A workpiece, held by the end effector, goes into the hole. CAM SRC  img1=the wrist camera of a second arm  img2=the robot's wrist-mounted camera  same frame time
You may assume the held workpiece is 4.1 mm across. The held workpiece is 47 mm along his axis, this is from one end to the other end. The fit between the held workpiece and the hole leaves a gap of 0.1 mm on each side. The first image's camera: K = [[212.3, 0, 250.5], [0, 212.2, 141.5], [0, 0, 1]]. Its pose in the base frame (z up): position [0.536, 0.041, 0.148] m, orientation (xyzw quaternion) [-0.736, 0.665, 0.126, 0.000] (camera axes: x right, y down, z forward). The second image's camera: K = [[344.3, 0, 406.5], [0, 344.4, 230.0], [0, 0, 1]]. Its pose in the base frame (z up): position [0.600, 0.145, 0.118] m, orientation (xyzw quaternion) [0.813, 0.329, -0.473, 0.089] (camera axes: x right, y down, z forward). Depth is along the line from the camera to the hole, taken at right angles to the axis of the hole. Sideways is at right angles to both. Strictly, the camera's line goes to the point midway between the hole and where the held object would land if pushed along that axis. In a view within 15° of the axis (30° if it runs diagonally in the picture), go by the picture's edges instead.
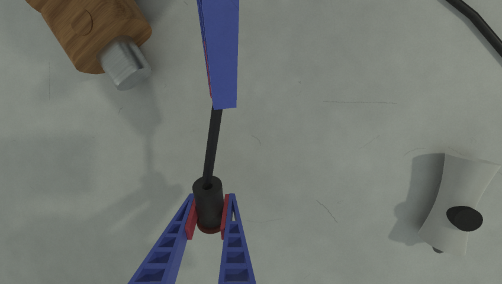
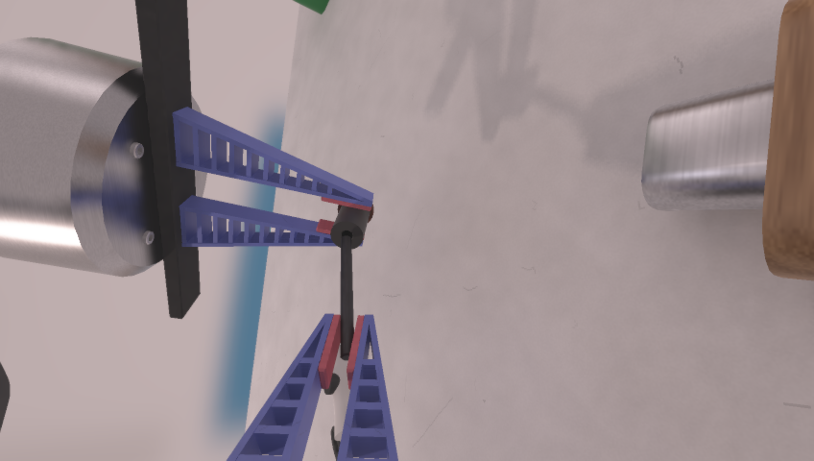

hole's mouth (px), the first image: (207, 185)
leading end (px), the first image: (206, 182)
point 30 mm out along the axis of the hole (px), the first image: (197, 125)
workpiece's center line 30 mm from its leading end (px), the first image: (216, 114)
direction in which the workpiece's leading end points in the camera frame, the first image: [-0.20, 0.91, 0.36]
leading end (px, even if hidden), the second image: (346, 238)
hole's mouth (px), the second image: (346, 235)
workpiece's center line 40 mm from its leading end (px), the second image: (347, 334)
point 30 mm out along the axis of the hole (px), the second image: (329, 285)
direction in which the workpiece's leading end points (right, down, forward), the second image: [-0.13, -0.69, 0.71]
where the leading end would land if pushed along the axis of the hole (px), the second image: (347, 235)
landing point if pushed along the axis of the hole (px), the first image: (207, 185)
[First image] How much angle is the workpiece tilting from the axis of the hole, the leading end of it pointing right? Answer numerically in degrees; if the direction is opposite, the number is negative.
-14.4
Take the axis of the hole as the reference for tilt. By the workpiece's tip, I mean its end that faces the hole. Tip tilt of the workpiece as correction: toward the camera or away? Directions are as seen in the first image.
As correction, the tip should be tilted 9.1° away from the camera.
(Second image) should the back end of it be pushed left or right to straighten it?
left
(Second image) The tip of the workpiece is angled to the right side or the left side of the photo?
It is angled to the left side.
